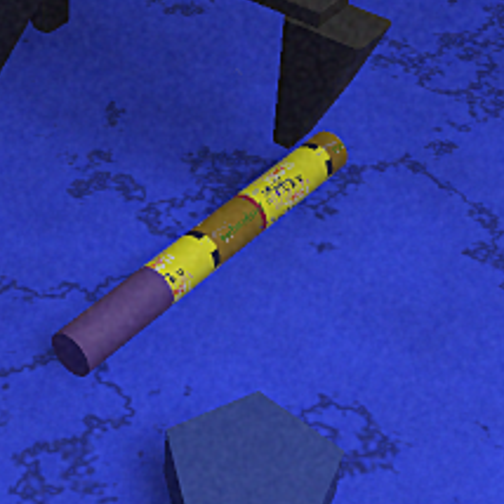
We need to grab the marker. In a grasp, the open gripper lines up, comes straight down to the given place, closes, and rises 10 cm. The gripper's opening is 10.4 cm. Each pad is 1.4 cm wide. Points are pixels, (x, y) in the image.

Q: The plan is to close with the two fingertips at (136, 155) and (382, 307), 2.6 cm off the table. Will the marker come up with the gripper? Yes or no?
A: No
